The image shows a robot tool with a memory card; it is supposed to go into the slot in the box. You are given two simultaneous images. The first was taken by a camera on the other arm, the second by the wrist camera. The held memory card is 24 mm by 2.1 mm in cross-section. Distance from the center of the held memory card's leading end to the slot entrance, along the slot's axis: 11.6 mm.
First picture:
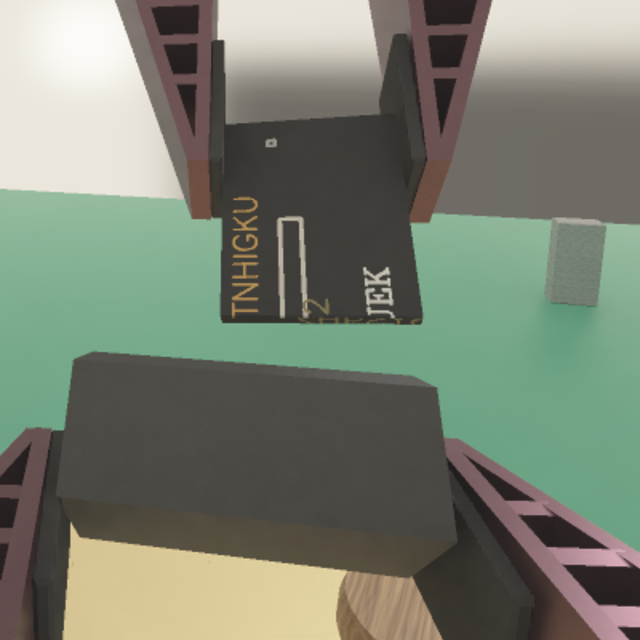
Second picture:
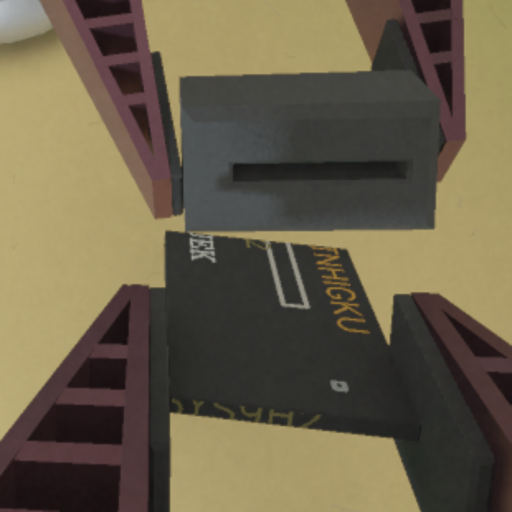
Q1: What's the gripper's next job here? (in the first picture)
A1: Twist the memory card 7° anticlockwise, as seen from its rear end. Move the memory card 10.2 mm to the left and 5.9 mm nearer to the camera. Then guide it straight in.
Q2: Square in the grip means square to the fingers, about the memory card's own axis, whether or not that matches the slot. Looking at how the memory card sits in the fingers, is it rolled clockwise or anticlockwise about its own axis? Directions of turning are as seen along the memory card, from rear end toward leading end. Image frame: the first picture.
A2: clockwise
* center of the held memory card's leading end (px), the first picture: (318, 320)
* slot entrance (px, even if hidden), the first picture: (231, 389)
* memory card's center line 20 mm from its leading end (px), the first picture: (310, 189)
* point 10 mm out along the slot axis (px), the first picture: (232, 309)
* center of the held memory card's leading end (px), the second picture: (254, 245)
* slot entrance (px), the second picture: (319, 173)
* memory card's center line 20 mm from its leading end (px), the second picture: (275, 340)
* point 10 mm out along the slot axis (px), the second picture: (334, 205)
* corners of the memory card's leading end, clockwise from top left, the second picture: (165, 229), (346, 248), (344, 262), (163, 243)
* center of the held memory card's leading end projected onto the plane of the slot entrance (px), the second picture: (245, 205)
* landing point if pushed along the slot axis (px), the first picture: (322, 411)
